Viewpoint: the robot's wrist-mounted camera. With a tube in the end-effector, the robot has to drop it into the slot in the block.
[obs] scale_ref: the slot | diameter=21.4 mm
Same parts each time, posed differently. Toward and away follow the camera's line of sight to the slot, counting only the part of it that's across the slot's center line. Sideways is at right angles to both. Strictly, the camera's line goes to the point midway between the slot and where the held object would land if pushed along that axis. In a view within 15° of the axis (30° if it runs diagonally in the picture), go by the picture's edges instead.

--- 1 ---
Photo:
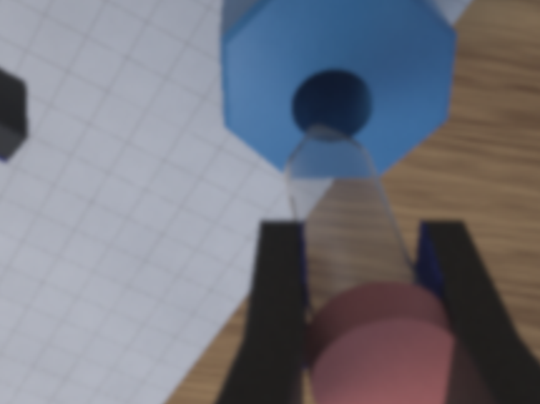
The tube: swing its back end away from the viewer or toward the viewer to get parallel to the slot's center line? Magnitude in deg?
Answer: Toward, 1°
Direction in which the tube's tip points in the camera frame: [-0.09, -0.46, 0.88]
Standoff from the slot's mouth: 9.4 mm

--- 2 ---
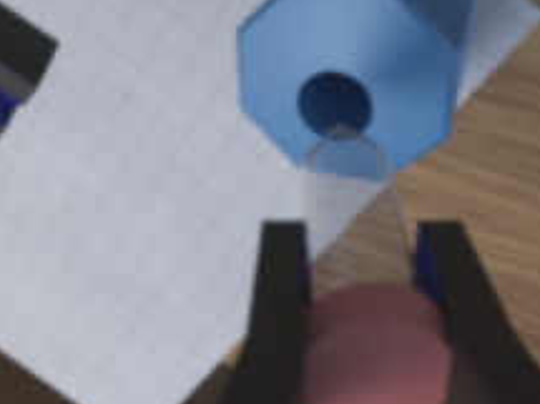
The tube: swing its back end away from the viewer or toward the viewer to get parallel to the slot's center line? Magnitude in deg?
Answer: Away, 7°
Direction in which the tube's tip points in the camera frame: [0.00, -0.47, 0.88]
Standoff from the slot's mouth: 16.8 mm

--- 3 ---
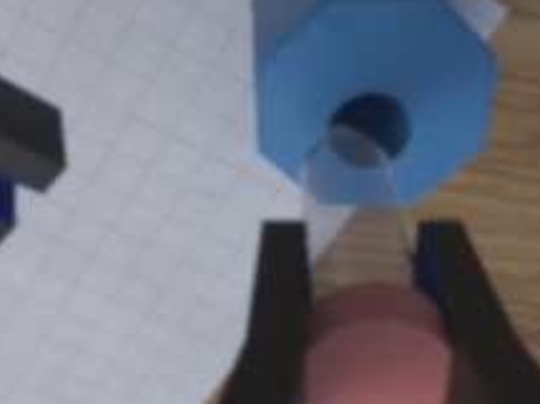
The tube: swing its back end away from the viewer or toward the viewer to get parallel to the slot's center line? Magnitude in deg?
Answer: 0°
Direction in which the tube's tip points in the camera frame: [0.00, -0.47, 0.88]
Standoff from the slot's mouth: 1.8 mm

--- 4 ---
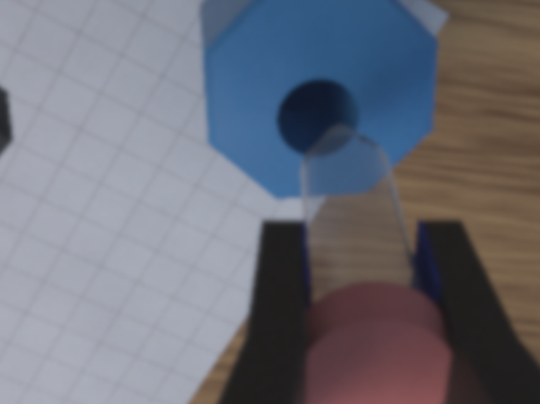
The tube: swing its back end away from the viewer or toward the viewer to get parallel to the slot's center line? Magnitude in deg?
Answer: Toward, 4°
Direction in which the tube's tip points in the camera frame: [0.00, -0.47, 0.88]
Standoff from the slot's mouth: 6.6 mm

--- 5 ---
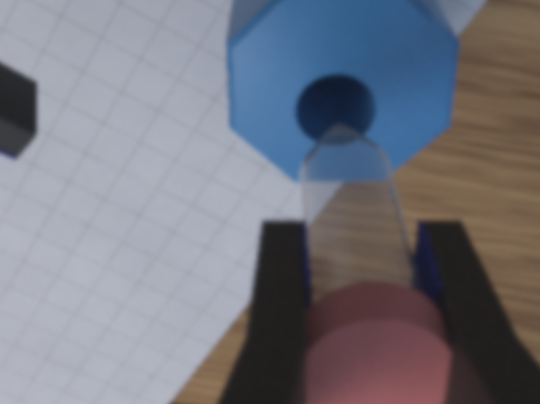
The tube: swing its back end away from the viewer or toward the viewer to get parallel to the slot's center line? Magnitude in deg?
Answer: 0°
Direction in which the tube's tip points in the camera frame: [0.00, -0.47, 0.88]
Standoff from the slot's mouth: 12.0 mm

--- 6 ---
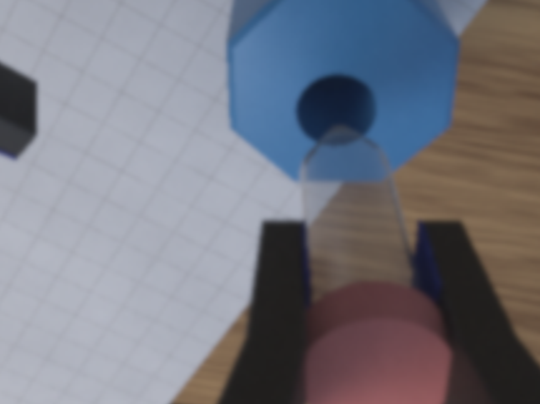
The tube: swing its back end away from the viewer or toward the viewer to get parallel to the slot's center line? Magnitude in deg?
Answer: 0°
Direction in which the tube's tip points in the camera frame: [0.00, -0.46, 0.89]
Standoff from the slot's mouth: 11.8 mm

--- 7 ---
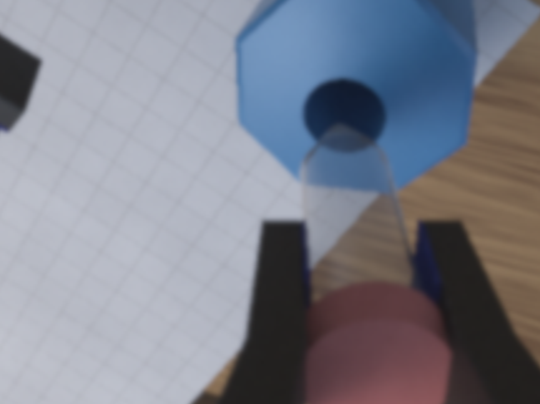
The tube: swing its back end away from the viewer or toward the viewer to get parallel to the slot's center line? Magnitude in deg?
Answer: Away, 2°
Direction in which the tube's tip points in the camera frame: [0.00, -0.47, 0.88]
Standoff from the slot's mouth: 5.6 mm

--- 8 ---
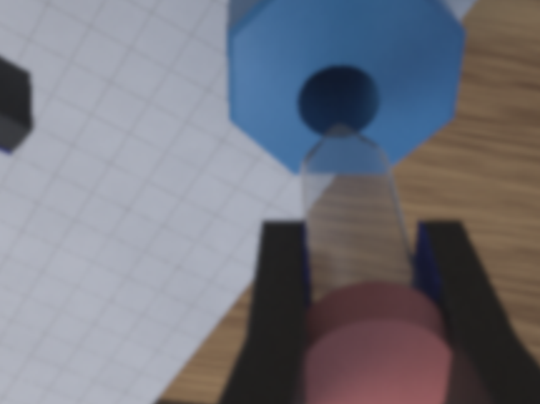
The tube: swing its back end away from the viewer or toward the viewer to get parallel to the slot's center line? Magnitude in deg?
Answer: Away, 1°
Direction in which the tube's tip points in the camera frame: [0.00, -0.47, 0.88]
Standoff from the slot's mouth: 8.4 mm
